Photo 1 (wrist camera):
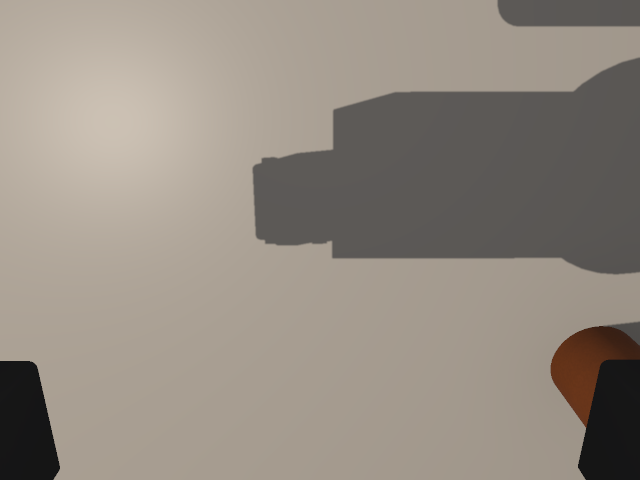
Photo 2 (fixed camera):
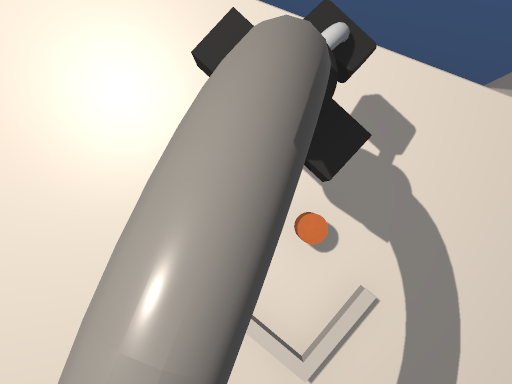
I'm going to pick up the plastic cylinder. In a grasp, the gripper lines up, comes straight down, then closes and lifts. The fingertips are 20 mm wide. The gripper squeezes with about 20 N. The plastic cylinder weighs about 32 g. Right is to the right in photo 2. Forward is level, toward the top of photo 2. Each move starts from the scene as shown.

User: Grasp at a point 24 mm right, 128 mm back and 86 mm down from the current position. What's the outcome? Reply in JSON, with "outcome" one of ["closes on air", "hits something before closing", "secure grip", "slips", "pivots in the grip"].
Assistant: {"outcome": "slips"}

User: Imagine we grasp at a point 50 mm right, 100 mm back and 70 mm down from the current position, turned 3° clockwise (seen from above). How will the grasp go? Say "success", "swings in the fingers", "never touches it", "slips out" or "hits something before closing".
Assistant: success

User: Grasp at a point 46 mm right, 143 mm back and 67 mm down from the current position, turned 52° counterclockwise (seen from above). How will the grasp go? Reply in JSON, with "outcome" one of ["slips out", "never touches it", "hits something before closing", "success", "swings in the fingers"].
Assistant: {"outcome": "never touches it"}

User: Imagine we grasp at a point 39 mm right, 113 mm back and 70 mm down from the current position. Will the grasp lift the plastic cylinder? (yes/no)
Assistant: yes

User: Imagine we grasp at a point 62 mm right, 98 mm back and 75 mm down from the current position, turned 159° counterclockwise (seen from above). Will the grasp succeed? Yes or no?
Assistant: No

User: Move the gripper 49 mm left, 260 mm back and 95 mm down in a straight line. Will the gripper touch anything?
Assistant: Yes

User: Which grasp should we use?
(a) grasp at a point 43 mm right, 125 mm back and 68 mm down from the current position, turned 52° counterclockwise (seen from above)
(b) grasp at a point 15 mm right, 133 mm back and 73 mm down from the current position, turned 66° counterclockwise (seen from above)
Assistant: (a)

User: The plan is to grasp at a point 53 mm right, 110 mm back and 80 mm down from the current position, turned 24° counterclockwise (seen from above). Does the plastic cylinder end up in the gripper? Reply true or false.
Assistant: true

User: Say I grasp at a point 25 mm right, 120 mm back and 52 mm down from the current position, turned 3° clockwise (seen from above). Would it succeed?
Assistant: No

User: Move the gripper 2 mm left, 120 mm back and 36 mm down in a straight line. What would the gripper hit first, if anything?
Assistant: Nothing

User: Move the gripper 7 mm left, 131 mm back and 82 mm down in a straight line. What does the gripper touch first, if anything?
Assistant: The plastic cylinder

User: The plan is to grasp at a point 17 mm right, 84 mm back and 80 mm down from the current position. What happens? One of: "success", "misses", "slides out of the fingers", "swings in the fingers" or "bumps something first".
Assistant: bumps something first
